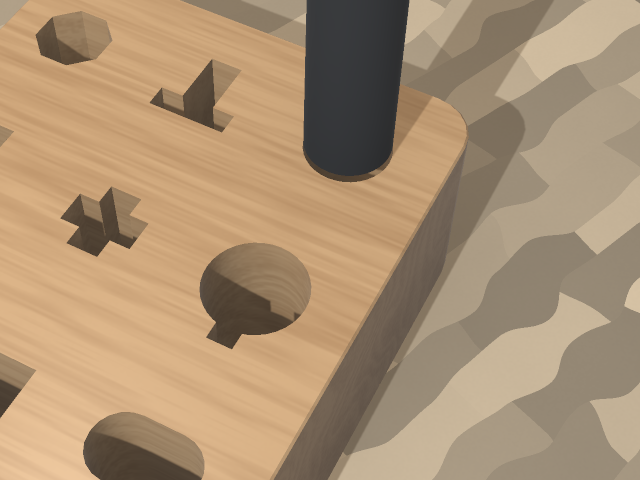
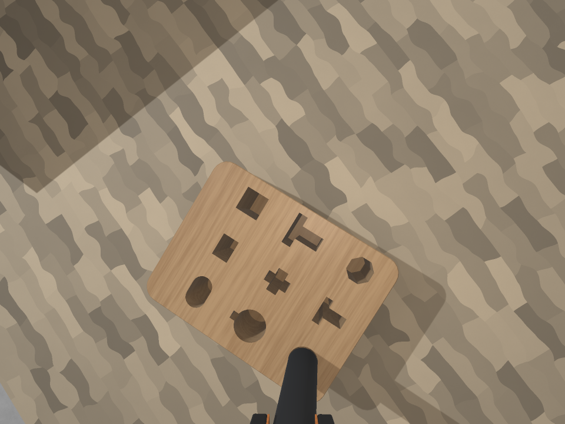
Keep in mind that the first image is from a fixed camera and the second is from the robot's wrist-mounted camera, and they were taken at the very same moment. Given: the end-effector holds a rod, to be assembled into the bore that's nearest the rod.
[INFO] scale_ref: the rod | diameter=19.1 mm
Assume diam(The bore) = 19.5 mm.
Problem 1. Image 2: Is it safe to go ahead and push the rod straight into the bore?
Yes. It's lined up and straight, so push it straight in.
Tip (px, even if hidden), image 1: x=347, y=146
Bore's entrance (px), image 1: x=348, y=147
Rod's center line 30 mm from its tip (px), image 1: x=354, y=45
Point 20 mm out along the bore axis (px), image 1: x=352, y=81
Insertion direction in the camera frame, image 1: [-0.03, 0.59, 0.80]
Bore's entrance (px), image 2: x=302, y=361
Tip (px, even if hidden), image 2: x=302, y=361
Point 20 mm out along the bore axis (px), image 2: x=300, y=376
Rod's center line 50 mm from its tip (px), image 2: x=297, y=404
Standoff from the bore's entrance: 0.2 mm
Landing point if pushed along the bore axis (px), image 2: x=302, y=361
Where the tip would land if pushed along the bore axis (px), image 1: x=347, y=147
